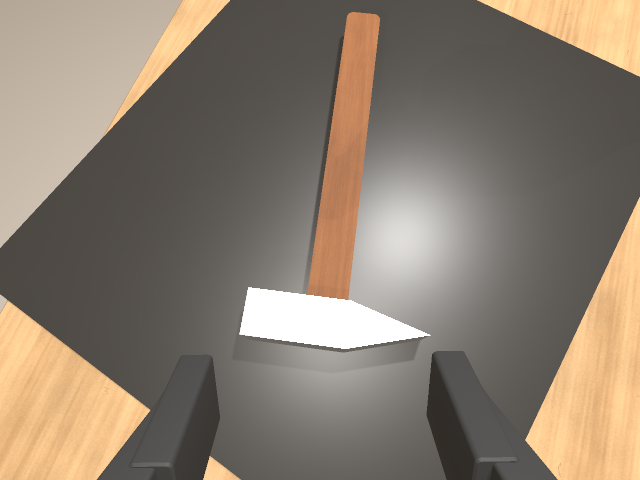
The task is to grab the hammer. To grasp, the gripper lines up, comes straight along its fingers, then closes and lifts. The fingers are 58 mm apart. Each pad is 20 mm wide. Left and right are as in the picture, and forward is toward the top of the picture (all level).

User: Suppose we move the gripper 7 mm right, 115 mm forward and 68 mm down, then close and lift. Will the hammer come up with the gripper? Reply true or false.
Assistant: false

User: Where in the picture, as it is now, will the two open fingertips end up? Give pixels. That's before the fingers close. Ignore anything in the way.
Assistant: [278, 147] and [393, 145]

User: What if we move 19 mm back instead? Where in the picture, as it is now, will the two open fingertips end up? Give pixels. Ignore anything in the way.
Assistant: [211, 465] and [434, 462]

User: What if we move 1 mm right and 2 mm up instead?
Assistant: [221, 387] and [435, 384]
